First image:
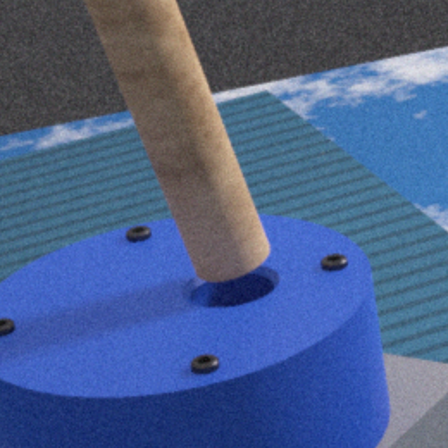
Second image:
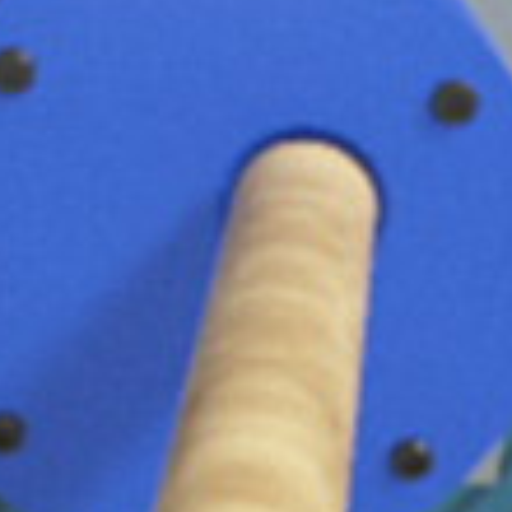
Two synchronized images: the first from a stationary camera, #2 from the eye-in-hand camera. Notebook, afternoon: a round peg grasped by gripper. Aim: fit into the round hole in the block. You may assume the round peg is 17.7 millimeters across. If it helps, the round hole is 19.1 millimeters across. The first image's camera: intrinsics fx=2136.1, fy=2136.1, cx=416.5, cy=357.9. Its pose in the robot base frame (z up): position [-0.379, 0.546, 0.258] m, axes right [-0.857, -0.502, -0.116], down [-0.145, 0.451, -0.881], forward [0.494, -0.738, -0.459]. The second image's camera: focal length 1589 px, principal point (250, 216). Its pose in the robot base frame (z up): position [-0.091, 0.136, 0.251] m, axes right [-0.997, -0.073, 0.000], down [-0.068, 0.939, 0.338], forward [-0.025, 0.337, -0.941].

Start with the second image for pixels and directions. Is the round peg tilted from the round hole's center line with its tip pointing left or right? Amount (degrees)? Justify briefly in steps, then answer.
Tip at (304, 206)
50 mm back along its center line: (261, 445)
If it were straight, that would be at (320, 377)
The difference has a component of 66.0 px left
At about 10.24 px/mm, that's 66.0 / 10.24 = 6.4 mm
Its tail end leans asin(6.4 / 50) = 7° that way, so its tip points right
=> 7° right
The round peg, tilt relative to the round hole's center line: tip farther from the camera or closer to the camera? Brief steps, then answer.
Tip at (304, 206)
50 mm back along its center line: (261, 445)
If it were straight, that would be at (320, 377)
The difference has a component of 66.3 px farther from the camera
At about 9.22 px/mm, that's 66.3 / 9.22 = 7.2 mm
Its tail end leans asin(7.2 / 50) = 8° that way, so its tip points closer to the camera
=> closer
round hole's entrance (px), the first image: (231, 285)
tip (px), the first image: (232, 259)
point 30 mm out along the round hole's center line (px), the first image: (209, 162)
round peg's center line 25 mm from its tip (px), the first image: (195, 164)
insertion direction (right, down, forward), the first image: [0.12, 0.88, 0.46]
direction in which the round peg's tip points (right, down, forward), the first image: [0.28, 0.81, 0.52]
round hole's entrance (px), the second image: (302, 208)
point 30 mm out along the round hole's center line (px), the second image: (310, 298)
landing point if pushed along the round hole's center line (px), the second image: (302, 192)
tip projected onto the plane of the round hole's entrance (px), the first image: (236, 281)
